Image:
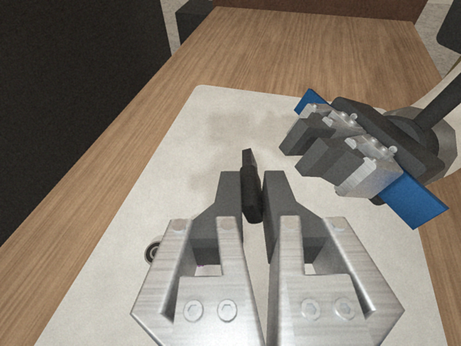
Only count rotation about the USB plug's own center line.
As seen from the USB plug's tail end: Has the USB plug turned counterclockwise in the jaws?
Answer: yes

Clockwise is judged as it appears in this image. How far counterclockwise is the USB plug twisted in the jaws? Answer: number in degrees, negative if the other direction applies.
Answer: +19.1
